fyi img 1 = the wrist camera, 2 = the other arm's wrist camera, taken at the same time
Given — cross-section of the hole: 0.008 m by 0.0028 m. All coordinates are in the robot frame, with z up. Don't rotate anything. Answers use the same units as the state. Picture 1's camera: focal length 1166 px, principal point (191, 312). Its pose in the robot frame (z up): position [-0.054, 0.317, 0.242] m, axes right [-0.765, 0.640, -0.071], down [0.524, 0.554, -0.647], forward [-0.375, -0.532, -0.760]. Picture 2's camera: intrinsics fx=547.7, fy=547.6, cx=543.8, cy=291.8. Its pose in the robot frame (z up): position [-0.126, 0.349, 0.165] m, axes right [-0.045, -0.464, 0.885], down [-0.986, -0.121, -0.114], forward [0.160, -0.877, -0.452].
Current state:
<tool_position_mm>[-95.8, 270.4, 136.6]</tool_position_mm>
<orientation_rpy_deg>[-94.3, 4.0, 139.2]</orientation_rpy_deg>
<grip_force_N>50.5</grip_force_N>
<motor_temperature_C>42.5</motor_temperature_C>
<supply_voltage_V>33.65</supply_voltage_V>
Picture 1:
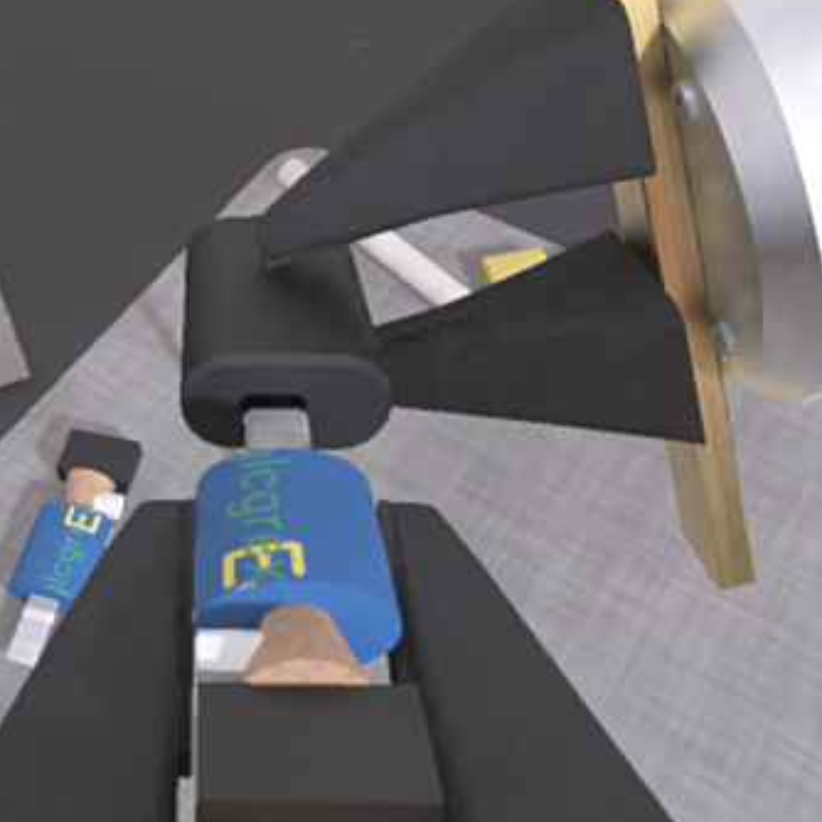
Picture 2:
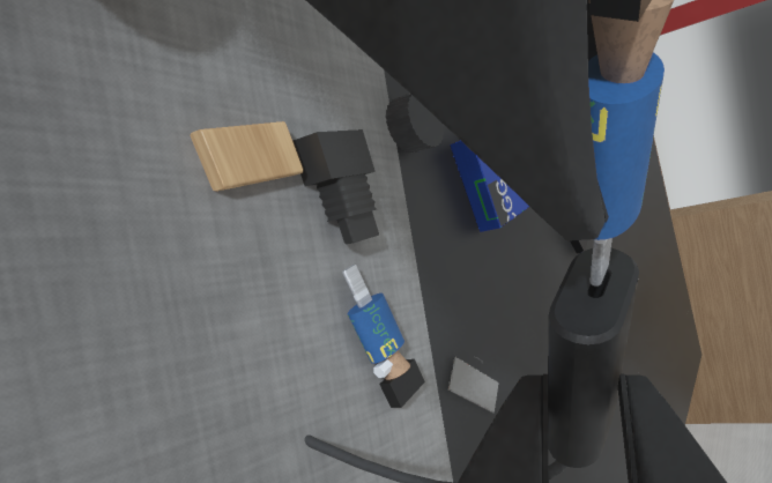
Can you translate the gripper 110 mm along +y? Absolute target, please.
[-95.8, 380.4, 136.6]
